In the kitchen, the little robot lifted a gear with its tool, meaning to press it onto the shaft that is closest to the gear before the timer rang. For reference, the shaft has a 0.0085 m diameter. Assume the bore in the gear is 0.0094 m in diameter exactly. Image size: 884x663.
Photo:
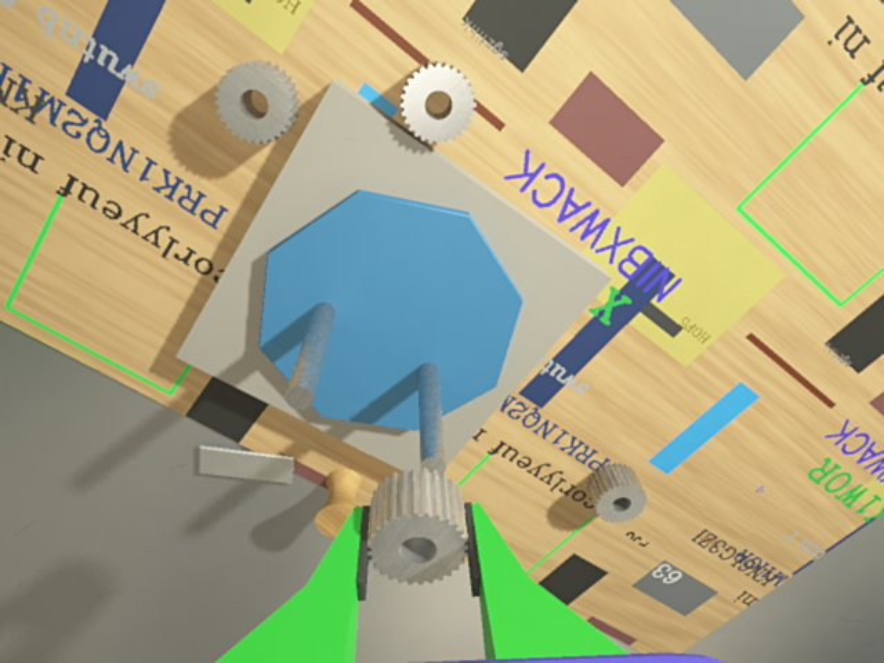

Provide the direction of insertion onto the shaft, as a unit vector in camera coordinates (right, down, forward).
[-0.04, -0.47, 0.88]
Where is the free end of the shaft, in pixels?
(433, 467)
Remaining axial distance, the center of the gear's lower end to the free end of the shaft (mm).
29 mm
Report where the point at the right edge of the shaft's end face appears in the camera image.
(446, 466)
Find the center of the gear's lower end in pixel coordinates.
(417, 503)
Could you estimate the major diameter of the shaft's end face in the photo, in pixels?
26 px
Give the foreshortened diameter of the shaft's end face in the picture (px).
20 px
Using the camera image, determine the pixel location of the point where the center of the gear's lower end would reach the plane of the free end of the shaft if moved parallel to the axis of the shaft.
(416, 437)
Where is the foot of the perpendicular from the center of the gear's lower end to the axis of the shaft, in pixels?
(437, 535)
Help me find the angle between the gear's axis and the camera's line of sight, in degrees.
44 deg
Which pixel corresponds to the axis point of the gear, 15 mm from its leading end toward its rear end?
(418, 547)
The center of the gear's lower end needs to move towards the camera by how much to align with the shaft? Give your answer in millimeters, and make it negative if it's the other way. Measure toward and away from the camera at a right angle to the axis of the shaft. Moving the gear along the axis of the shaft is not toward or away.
-12
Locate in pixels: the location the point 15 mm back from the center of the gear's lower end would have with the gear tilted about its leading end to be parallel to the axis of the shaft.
(418, 547)
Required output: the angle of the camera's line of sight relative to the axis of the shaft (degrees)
41 deg
